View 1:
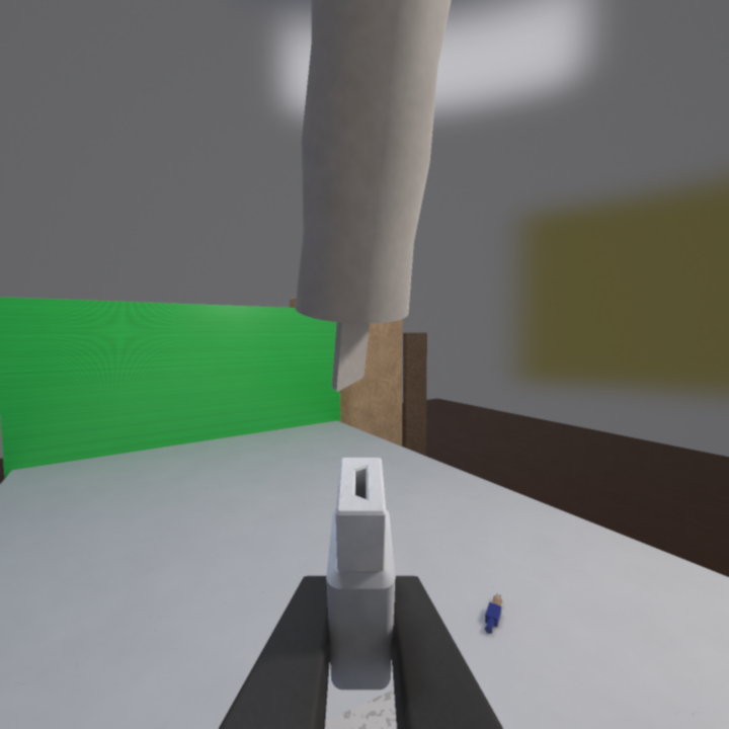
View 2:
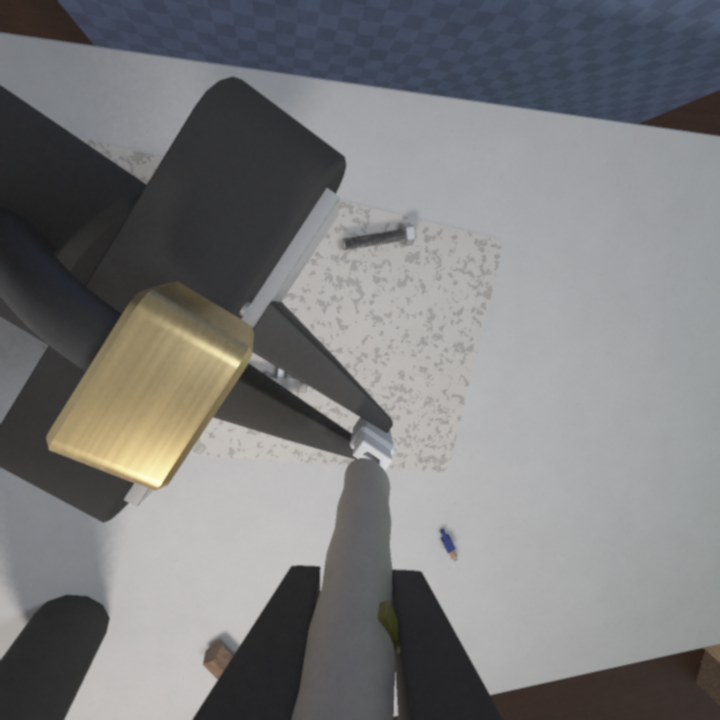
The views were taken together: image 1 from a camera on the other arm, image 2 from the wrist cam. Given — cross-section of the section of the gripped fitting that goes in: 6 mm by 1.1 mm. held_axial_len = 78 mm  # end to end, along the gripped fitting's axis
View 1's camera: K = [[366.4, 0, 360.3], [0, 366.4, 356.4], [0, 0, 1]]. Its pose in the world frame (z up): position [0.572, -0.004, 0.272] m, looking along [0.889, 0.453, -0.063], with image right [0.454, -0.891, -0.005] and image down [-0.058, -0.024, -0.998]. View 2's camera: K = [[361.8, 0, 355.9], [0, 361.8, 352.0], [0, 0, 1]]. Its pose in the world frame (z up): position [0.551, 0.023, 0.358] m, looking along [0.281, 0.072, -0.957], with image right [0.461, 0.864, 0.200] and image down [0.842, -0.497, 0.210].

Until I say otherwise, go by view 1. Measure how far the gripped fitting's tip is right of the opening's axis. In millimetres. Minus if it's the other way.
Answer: -1.7
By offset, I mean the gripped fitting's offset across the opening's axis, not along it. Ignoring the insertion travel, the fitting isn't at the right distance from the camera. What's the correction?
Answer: Move it farther from the camera.
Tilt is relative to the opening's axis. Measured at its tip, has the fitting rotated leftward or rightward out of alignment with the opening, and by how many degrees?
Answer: Leftward, 5.6°
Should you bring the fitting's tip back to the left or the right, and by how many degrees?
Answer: The right, 5.6°
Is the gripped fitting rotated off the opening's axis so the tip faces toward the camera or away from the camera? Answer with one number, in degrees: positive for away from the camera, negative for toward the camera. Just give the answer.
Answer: -0.9
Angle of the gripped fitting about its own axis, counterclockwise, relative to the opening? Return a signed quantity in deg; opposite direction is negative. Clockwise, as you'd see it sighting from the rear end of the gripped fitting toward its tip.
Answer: -31.4
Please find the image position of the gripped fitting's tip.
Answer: (346, 383)
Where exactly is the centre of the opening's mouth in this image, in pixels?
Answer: (360, 481)
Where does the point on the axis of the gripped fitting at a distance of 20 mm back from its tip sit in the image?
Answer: (363, 202)
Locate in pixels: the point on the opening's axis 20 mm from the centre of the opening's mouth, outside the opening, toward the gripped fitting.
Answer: (360, 347)
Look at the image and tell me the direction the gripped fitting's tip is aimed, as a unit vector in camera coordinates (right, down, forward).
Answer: [-0.10, 0.94, 0.32]
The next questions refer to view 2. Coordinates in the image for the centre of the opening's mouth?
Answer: (372, 457)
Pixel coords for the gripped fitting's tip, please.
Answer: (368, 467)
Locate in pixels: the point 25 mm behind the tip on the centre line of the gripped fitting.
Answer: (363, 519)
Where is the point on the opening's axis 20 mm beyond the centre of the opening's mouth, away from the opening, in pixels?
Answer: (373, 482)
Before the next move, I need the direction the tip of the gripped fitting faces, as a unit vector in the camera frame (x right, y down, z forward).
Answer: [0.08, -0.15, 0.99]
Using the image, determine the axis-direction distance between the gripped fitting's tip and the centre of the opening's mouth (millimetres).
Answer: 16.3 mm
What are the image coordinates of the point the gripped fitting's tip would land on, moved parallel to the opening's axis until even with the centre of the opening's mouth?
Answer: (368, 449)
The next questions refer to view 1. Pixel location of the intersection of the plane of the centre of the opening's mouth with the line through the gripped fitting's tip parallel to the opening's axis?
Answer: (348, 494)
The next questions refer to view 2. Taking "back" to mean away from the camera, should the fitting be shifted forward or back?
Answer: back
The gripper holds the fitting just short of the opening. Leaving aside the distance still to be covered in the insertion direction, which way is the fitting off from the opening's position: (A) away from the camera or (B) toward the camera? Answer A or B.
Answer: B
